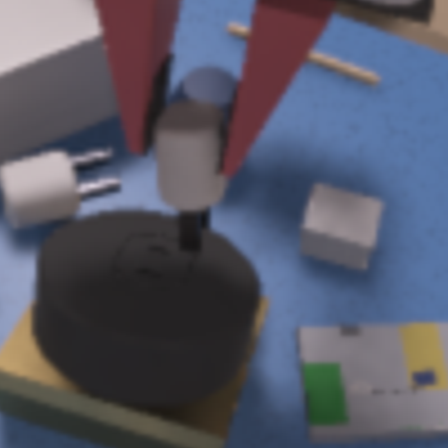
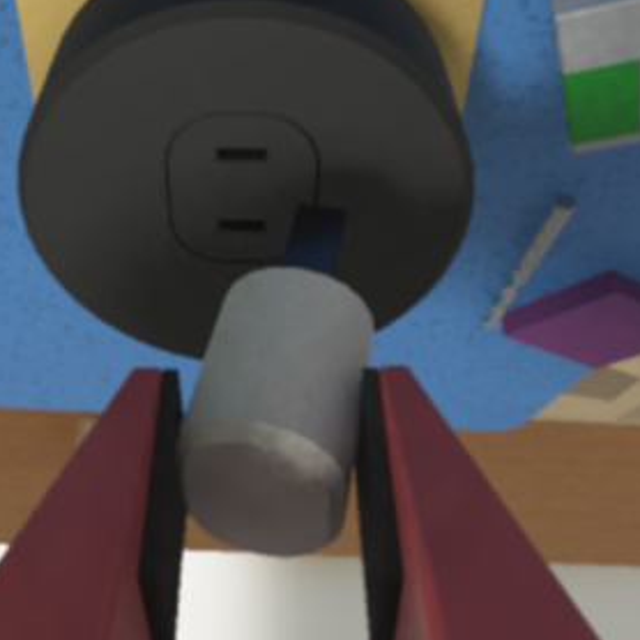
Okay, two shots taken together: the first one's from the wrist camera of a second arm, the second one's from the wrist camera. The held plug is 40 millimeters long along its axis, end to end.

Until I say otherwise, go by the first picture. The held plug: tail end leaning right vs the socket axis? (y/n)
no

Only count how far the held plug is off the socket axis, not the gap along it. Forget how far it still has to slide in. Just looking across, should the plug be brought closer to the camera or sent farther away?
farther away

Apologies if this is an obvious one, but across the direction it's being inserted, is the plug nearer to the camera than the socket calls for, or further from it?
nearer

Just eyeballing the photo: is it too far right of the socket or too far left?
It's too far right.

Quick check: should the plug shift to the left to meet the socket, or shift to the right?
It should shift to the left.
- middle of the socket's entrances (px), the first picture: (154, 259)
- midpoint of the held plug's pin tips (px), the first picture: (195, 239)
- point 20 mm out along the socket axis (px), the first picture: (164, 203)
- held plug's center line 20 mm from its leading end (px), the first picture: (192, 178)
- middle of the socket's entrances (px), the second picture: (242, 192)
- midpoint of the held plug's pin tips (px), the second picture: (321, 245)
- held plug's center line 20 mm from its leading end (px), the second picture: (293, 357)
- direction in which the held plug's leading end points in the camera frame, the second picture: [0.23, -0.65, 0.72]
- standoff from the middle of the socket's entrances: 11.2 mm
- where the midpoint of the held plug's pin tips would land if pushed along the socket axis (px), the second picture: (318, 194)
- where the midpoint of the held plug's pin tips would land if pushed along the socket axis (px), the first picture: (189, 270)

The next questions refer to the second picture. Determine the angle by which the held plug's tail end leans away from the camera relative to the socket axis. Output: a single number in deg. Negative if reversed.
2

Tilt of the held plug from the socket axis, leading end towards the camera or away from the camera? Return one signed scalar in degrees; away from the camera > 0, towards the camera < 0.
-2
